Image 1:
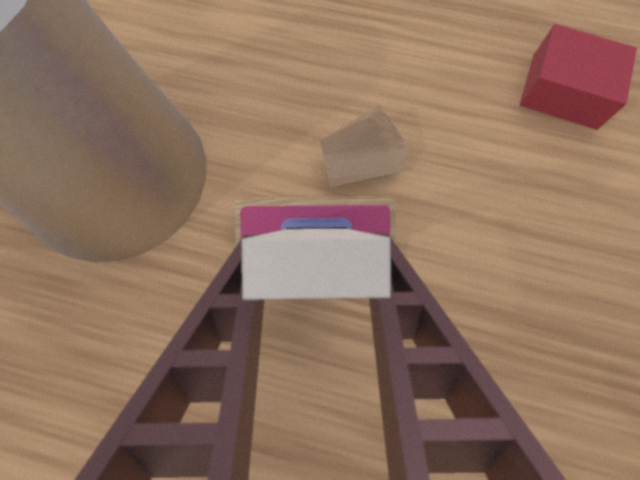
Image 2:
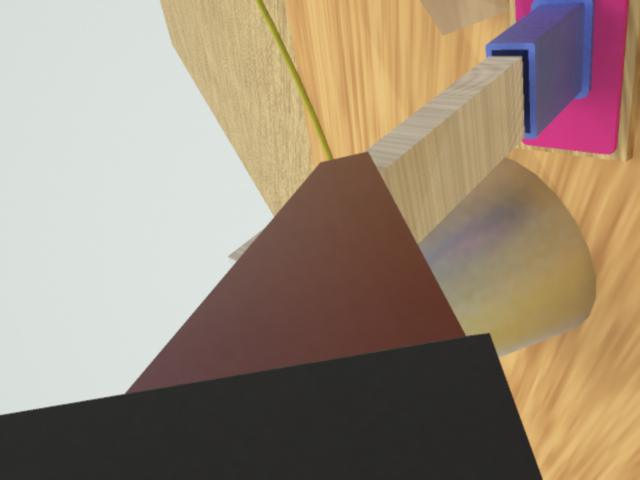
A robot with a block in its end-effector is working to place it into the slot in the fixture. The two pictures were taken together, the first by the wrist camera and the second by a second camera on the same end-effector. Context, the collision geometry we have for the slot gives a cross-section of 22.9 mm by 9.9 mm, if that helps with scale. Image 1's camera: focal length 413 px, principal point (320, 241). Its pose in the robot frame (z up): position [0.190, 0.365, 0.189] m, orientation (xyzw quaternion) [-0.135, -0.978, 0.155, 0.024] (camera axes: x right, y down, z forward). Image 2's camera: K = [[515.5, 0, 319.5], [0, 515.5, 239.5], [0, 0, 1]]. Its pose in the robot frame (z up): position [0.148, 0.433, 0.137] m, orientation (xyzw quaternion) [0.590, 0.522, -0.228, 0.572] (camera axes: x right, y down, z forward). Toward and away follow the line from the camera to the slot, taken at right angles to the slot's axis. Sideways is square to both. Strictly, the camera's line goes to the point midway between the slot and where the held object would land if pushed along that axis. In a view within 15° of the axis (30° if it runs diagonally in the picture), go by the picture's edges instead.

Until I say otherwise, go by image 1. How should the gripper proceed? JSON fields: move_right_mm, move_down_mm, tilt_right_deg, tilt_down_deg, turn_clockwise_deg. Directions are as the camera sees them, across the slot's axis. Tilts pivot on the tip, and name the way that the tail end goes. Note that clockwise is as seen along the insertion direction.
{"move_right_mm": 0.2, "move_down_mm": -0.2, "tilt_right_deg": 0, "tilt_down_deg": 0, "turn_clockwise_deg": 0}
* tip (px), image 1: (316, 241)
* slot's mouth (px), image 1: (316, 240)
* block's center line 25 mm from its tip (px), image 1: (316, 245)
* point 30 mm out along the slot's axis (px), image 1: (316, 244)
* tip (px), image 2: (507, 97)
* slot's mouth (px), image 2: (511, 92)
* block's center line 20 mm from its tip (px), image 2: (468, 131)
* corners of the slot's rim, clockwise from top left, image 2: (491, 49), (528, 49), (530, 133), (496, 130)
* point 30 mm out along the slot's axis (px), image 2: (451, 144)
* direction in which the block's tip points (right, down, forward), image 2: [0.66, -0.56, 0.51]
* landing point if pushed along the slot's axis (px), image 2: (511, 93)
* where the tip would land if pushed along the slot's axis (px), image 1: (316, 241)
